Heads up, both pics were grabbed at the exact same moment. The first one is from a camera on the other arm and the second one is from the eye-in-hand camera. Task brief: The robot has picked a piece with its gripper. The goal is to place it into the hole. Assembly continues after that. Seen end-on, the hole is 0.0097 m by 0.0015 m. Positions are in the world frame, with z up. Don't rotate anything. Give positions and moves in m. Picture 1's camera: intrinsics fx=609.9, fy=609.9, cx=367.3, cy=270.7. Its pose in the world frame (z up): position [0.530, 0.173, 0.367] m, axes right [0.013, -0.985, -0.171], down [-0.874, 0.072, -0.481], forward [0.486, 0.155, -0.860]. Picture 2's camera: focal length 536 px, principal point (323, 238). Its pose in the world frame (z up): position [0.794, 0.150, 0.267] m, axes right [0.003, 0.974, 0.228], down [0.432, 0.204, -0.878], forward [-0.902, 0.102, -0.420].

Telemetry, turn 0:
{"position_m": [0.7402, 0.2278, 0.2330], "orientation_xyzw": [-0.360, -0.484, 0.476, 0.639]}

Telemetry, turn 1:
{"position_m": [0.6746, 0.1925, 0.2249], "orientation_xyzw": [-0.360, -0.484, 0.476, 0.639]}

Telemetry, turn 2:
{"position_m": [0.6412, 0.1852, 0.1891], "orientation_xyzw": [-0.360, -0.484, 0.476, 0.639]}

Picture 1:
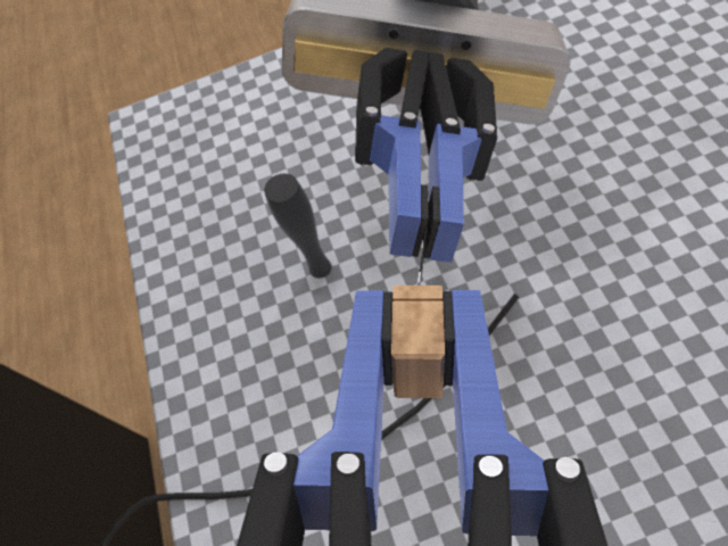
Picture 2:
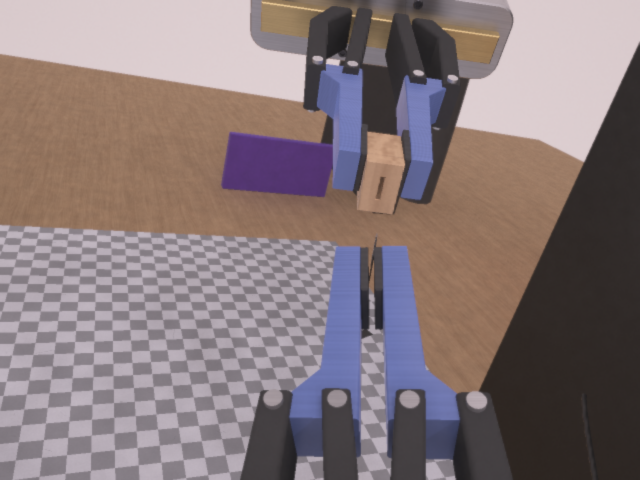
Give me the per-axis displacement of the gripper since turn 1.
[-0.0334, -0.0073, -0.0358]

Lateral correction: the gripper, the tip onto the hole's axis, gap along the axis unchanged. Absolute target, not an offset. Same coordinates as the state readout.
[0.6438, 0.1843, 0.2012]
